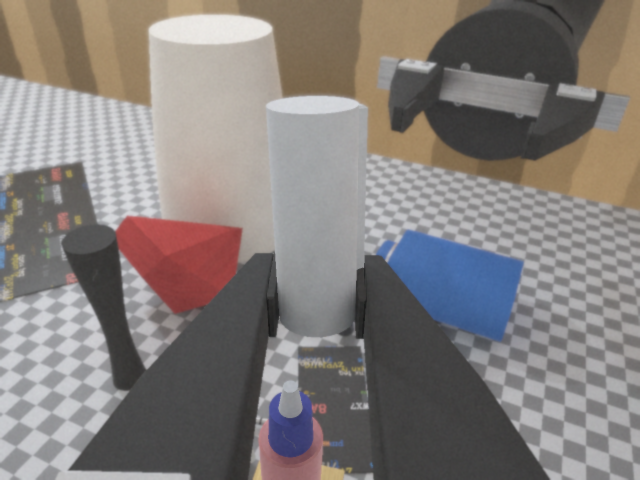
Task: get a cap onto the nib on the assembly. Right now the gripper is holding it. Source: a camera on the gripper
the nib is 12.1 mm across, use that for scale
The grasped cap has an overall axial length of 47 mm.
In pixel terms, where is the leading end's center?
(317, 315)
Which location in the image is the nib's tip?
(290, 386)
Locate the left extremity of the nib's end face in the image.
(282, 386)
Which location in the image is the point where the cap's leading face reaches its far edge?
(317, 294)
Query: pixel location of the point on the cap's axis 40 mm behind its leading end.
(313, 139)
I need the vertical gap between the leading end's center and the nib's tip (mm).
21 mm
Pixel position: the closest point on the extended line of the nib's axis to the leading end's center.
(289, 325)
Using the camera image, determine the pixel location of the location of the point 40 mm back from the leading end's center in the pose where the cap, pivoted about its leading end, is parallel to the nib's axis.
(322, 152)
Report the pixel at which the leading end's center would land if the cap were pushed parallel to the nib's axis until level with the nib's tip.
(315, 376)
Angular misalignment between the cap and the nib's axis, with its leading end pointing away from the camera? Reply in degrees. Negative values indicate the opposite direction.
-10
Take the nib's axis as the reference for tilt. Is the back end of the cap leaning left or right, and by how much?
Left, 2°
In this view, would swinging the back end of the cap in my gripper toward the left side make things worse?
Yes
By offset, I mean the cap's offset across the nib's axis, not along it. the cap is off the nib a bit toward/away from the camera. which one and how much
away, 3 mm
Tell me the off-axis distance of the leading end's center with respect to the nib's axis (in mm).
7 mm
